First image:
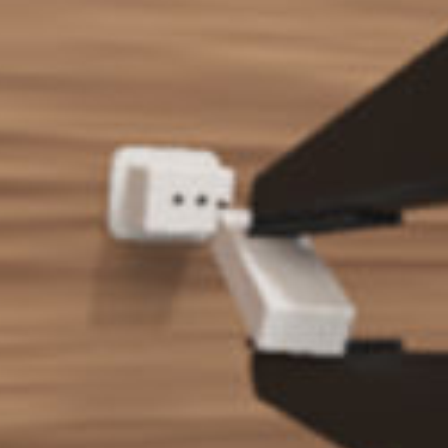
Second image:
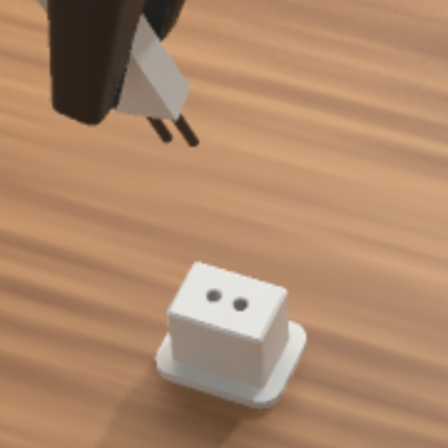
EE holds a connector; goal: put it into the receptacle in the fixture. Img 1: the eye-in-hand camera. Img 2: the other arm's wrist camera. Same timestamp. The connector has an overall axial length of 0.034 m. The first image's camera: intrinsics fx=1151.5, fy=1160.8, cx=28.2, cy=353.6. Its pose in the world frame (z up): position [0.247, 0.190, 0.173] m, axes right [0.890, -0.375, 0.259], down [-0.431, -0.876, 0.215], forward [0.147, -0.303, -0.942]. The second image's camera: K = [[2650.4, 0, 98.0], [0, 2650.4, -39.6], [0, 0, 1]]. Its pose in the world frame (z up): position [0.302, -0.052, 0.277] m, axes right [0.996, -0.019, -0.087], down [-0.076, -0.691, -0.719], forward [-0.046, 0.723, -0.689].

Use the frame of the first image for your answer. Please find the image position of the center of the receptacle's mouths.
[190, 201]
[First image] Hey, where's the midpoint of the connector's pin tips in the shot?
[236, 206]
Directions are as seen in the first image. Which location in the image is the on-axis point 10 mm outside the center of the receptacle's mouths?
[220, 208]
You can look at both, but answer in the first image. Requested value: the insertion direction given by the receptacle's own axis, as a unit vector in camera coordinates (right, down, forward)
[-0.26, -0.21, 0.94]
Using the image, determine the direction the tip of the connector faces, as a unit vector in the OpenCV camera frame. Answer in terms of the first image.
[-0.02, -0.44, 0.90]
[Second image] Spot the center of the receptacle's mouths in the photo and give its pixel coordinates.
[226, 300]
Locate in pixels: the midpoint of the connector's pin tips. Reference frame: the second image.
[180, 140]
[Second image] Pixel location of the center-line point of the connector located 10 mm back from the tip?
[148, 93]
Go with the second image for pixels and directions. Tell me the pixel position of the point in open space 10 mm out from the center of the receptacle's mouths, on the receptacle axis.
[222, 246]
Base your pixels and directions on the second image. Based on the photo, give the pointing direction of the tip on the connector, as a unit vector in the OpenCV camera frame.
[0.38, 0.57, 0.72]
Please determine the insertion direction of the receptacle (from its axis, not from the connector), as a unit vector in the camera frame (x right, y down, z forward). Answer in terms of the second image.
[0.09, 0.72, 0.69]
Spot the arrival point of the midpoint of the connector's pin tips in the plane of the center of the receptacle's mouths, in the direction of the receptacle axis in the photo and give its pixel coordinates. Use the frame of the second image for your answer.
[194, 278]
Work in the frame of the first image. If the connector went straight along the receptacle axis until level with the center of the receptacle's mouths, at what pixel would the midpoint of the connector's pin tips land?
[157, 188]
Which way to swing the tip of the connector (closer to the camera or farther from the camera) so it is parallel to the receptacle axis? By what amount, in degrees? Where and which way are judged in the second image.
6.8 deg closer
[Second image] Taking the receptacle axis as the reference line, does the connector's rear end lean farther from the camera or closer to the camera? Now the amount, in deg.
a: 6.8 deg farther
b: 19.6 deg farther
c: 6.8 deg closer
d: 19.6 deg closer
c
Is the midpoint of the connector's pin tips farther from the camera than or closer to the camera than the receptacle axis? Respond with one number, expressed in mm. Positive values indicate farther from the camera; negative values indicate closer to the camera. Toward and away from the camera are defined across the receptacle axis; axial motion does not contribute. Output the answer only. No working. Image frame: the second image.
3.7
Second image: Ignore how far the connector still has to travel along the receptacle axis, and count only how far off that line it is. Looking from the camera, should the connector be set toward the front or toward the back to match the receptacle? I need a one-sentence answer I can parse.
It should be set toward the front.
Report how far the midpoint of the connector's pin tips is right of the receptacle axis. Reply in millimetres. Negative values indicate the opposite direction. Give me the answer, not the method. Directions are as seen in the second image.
-3.7
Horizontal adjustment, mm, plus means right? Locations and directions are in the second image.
3.7 mm
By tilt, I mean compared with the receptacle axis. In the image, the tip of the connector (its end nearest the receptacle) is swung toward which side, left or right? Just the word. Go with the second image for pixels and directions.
right
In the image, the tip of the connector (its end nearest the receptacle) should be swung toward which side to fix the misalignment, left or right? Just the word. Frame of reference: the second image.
left
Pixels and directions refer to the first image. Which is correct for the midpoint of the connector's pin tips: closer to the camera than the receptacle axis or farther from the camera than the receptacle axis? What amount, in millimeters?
5.2 mm closer
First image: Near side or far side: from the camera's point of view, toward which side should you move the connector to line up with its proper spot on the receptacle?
Far side
